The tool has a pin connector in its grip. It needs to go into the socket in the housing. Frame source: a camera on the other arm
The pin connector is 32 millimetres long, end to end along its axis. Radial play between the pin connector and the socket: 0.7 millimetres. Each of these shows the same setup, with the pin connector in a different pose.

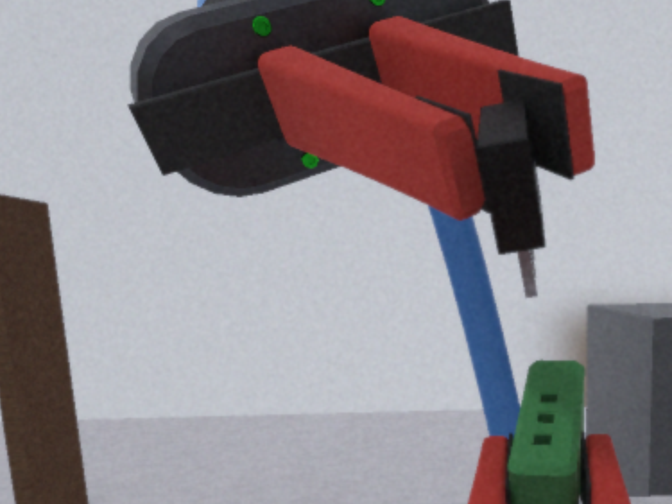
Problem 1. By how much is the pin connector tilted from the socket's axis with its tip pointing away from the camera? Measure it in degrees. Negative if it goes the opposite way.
4

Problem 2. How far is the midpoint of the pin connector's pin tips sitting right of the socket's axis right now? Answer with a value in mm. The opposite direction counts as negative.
-2

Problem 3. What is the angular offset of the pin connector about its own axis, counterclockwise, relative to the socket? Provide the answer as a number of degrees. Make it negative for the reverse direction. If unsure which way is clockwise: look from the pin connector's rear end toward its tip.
7

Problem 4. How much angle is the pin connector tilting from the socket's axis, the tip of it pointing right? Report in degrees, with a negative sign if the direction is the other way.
7
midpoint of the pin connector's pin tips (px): [530, 275]
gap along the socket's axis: 30 mm

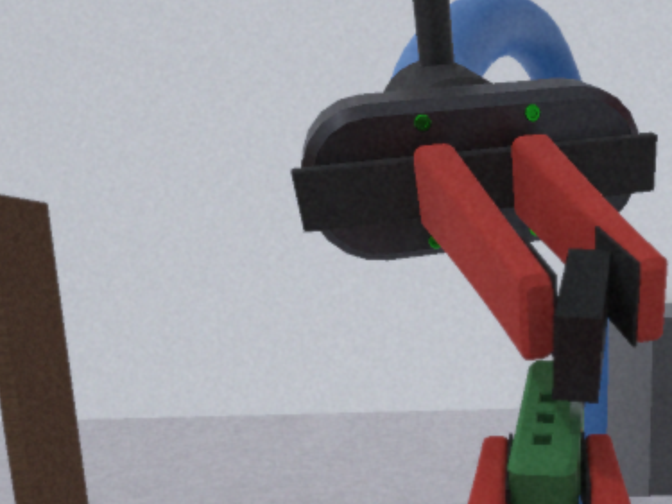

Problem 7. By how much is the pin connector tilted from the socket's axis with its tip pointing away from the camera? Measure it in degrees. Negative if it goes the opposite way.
7

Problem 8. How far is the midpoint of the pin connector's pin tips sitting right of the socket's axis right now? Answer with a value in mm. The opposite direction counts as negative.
7

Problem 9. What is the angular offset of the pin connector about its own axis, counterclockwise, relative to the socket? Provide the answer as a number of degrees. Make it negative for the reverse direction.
-3

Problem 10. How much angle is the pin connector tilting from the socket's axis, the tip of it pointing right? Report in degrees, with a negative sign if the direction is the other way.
-2
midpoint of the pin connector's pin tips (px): [579, 405]
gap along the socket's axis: 3 mm

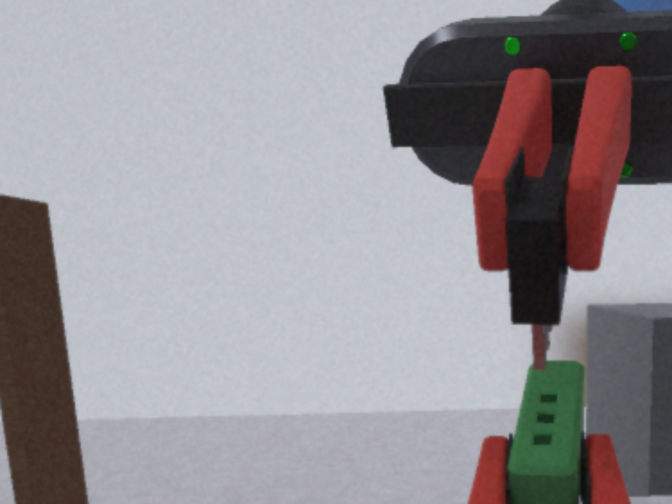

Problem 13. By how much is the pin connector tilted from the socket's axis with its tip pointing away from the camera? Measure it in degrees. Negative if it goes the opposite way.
0

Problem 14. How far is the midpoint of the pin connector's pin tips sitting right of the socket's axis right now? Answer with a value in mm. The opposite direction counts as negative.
0

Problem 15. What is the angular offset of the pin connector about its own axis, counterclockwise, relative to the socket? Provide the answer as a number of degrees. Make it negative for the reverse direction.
0

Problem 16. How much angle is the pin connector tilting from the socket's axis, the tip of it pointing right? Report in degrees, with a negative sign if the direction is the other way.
0
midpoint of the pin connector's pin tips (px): [543, 347]
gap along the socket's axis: 18 mm

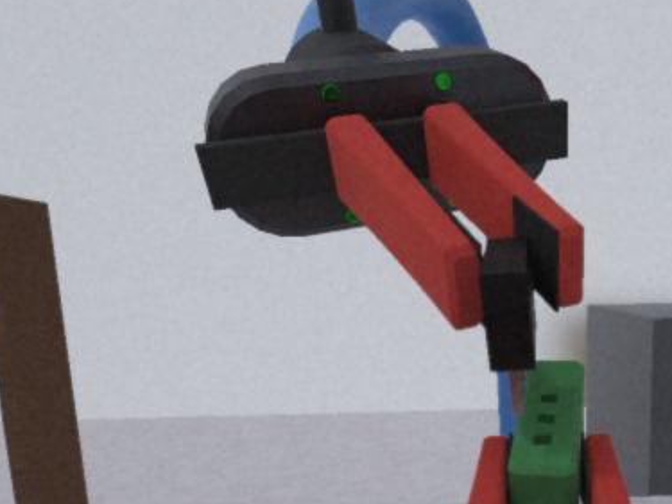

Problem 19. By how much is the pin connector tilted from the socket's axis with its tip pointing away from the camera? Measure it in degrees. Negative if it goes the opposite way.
-6

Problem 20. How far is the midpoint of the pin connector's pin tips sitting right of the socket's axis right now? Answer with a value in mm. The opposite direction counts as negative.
-6

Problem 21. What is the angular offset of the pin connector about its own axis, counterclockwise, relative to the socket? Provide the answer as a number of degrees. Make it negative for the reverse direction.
6

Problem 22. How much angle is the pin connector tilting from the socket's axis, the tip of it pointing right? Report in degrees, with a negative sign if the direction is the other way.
2
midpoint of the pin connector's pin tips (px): [519, 394]
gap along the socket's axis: 6 mm

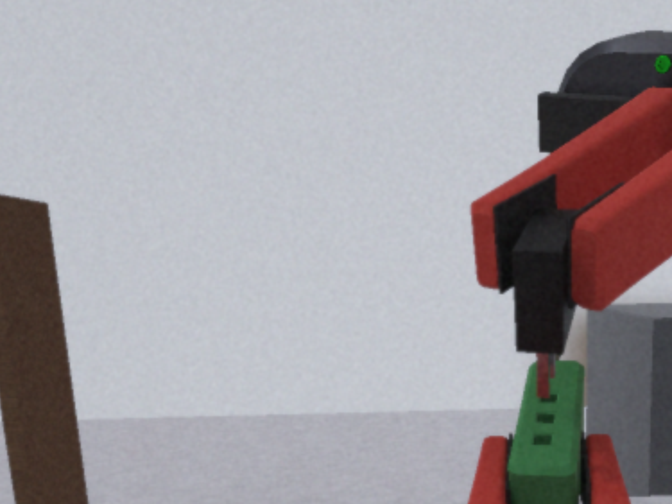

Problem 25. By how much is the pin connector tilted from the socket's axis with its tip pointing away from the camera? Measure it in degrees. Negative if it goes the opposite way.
-2

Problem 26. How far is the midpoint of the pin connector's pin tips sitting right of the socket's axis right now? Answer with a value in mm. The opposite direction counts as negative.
1

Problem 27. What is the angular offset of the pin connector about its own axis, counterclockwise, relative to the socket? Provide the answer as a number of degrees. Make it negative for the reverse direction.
-3

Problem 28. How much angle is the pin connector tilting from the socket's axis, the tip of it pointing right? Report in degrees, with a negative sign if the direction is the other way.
-1
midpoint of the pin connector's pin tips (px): [549, 375]
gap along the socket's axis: 12 mm

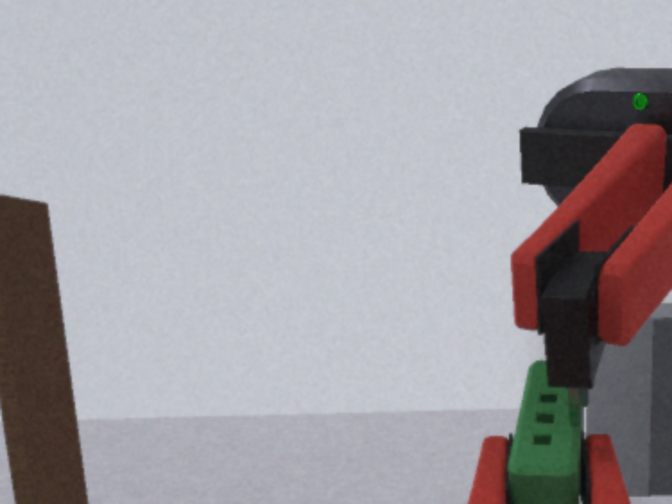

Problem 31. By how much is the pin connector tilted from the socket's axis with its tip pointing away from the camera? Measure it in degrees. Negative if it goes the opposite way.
-2

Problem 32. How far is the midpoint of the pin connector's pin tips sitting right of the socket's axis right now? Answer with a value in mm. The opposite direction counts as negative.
8

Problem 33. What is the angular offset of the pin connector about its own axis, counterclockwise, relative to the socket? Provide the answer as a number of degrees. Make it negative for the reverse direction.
-8

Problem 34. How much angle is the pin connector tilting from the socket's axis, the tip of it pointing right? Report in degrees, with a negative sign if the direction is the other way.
3
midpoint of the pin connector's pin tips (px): [582, 403]
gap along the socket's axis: 0 mm

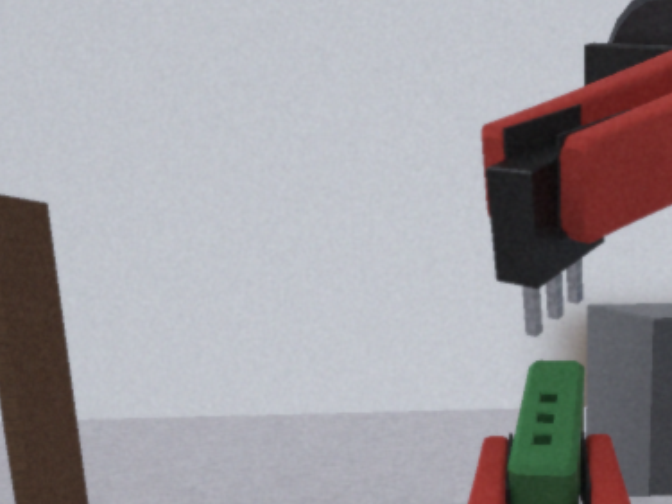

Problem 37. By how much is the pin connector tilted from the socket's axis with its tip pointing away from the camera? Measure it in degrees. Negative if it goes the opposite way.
-1

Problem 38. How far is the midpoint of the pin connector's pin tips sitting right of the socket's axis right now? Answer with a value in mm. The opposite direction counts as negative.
3

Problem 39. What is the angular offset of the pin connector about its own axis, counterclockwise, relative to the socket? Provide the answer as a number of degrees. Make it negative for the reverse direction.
-26

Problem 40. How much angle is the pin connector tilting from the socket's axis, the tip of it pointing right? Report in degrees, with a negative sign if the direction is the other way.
1
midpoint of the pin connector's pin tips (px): [555, 316]
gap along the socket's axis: 26 mm

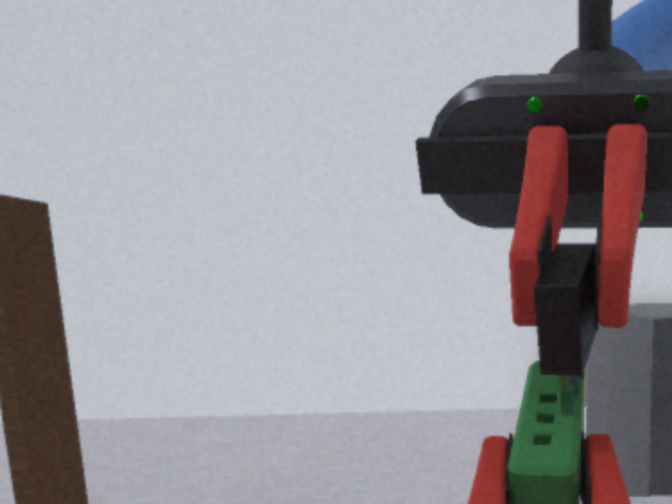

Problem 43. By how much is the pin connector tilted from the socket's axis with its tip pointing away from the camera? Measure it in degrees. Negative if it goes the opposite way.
-2

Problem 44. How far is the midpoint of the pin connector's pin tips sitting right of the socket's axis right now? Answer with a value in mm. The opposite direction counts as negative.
6

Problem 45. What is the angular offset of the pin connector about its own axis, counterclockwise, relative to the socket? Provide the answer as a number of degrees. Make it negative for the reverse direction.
-6

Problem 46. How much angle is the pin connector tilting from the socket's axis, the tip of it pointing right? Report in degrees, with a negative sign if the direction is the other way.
2
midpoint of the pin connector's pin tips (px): [573, 392]
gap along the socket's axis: 0 mm
